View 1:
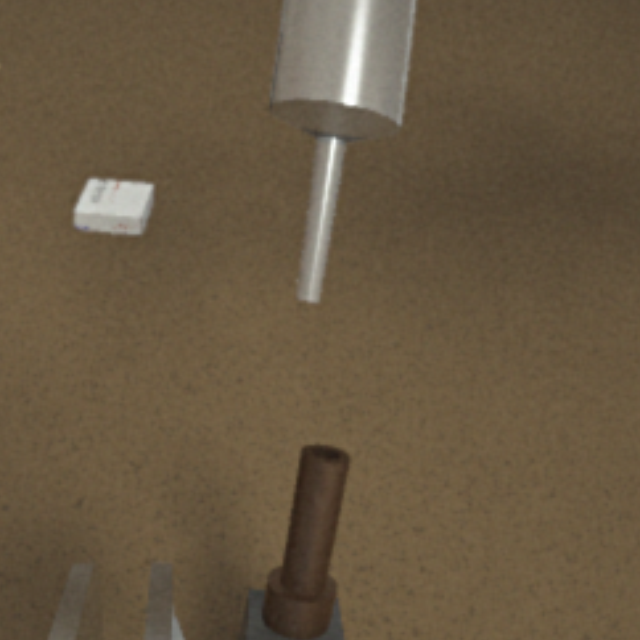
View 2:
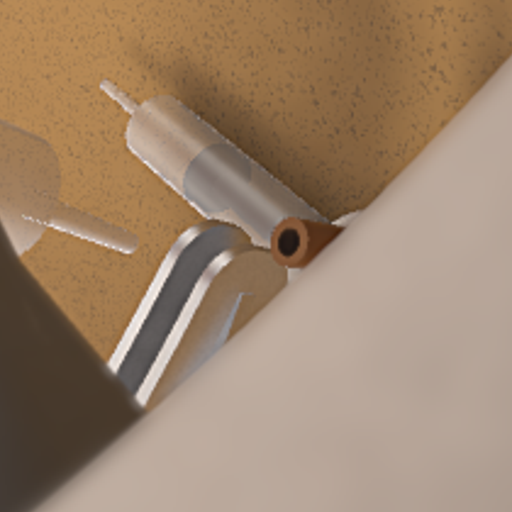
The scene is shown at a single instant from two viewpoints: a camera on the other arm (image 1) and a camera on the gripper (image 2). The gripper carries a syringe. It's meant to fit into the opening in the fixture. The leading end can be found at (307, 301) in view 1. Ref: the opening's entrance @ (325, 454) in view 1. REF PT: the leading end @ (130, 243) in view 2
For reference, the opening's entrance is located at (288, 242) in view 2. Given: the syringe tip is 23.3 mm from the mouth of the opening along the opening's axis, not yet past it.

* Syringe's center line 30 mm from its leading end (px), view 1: (339, 78)
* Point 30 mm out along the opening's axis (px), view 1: (357, 250)
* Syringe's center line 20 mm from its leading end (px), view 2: (33, 205)
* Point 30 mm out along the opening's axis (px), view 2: (141, 217)
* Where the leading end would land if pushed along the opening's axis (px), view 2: (242, 259)
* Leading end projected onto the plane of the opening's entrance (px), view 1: (283, 467)
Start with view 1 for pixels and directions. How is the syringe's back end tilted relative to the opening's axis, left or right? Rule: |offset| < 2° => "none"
none
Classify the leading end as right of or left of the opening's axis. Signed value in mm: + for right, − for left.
-5.6
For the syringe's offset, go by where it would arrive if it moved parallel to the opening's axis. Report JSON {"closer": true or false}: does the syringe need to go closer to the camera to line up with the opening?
{"closer": false}
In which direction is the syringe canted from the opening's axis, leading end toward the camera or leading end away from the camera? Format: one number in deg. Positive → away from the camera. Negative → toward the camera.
-11
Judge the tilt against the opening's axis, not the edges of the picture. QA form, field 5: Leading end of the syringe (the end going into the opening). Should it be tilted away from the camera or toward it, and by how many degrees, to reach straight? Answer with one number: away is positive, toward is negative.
11°
